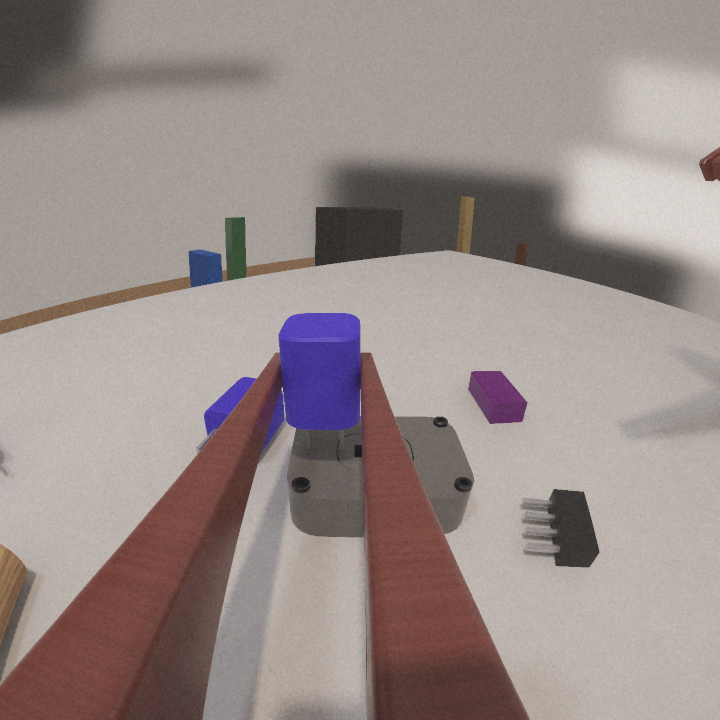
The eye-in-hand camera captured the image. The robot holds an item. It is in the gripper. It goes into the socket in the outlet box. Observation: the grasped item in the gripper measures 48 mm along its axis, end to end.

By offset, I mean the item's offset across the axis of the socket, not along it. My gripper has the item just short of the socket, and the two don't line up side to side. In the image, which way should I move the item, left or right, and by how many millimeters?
Right, 18.7 mm
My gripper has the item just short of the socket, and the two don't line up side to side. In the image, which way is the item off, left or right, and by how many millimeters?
Left, 18.7 mm
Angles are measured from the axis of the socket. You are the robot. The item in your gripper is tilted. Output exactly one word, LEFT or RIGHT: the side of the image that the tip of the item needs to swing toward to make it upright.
LEFT
